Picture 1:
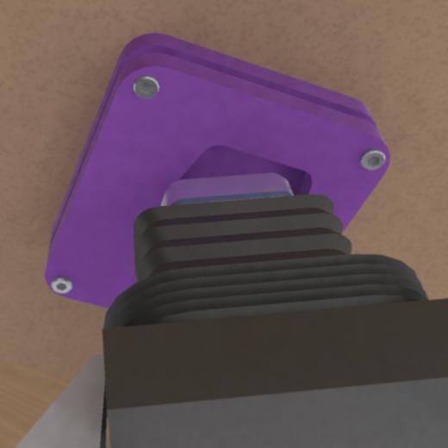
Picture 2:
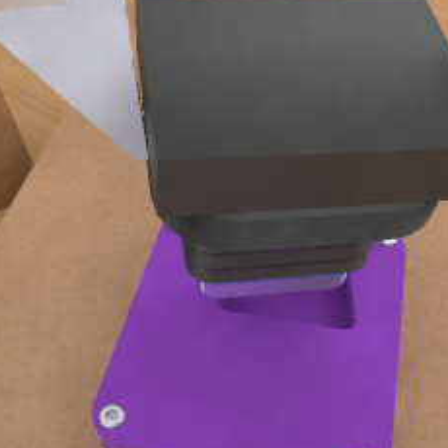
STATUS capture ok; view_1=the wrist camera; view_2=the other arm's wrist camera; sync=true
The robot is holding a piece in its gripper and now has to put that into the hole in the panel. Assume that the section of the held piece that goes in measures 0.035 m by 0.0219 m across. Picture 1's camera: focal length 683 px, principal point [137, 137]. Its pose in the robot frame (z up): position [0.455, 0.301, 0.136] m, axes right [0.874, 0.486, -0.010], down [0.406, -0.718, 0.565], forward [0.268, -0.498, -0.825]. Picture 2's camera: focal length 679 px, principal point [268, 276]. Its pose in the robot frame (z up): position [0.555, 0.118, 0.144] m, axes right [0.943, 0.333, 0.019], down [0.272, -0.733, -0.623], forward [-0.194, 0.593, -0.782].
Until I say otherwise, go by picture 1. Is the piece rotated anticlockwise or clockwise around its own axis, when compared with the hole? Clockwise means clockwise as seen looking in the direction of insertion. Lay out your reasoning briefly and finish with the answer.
Across its tip, its midline runs from [152, 215] to [293, 204]
Matched to the hole, that would run from [157, 196] to [285, 222]
So it's rolled about 21° anticlockwise
Answer: Anticlockwise

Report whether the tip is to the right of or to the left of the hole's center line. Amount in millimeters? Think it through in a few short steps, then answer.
Tip at [223, 209], hole at [244, 193]
Gap along the axis ≈ 8.9 mm
Pushed straight in, it lands at [220, 185]
Its miss has a component of 22.4 px to the left
Scale that way ≈ 4.18 px/mm
Offset = 22.4 / 4.18 = 5.4 mm
Answer: 5.4 mm left

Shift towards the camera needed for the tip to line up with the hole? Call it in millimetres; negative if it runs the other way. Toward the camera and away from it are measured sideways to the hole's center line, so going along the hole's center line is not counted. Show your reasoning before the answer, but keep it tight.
Picture 1: tip at [223, 209], hole at [244, 193]
Picture 2: tip at [267, 258], hole at [290, 284]
Let g be the gap along the axis, d the offset away from picture 1's camera, and s the offset to the right in picture 1
s ≈ -5.4 mm
In picture 1 it looks 2.9 mm out along the axis: 0.64 g + 0.77 d + 0.02 s = 2.9
In picture 2 it looks 6.1 mm out along the axis: 0.62 g - 0.71 d + 0.34 s = 6.1
Solving: g = 8.8 mm, d = -3.4 mm
Answer: -3.4

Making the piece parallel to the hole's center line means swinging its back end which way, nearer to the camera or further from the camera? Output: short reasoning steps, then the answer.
Tip at [223, 209]
50 mm back along its center line: [278, 414]
If it were straight, that would be at [251, 403]
The difference has a component of 17.0 px further from the camera
At about 3.51 px/mm, that's 17.0 / 3.51 = 4.8 mm
Its back end leans asin(4.8 / 50) = 6° that way, so its tip points nearer to the camera
Answer: Nearer

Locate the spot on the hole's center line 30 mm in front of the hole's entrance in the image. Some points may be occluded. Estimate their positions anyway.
[261, 285]

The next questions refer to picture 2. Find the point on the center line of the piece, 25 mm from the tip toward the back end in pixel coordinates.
[282, 190]

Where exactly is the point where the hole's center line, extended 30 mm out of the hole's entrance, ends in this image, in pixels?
[296, 201]

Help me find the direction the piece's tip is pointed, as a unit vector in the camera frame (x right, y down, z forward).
[-0.13, 0.57, 0.81]

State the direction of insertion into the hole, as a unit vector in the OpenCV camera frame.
[-0.02, 0.62, 0.78]

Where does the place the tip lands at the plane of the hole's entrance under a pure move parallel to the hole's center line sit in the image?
[266, 280]

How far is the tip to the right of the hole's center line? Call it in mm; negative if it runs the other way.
-6.3

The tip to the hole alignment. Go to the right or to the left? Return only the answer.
Right
